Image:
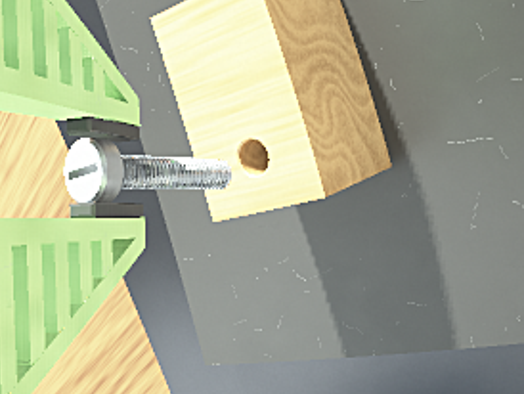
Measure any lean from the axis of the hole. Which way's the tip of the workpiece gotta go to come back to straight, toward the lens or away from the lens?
Away
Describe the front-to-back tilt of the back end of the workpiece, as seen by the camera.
Leaning away from the camera
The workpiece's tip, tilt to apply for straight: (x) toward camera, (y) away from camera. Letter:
y
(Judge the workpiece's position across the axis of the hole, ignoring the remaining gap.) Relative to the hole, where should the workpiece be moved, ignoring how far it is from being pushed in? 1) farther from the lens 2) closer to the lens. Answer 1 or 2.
2
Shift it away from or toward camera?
Toward
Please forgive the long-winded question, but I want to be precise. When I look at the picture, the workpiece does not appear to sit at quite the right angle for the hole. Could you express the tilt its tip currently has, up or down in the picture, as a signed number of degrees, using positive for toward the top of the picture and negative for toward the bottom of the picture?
-13°
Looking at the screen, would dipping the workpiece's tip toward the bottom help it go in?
No
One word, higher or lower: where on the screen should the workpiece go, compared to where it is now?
higher
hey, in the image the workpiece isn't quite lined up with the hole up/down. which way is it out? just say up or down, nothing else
down
